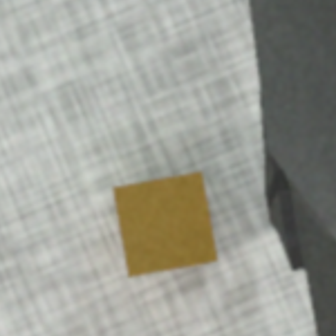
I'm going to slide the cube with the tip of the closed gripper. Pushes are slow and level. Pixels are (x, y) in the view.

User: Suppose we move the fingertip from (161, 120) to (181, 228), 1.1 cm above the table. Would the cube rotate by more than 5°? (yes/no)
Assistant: yes
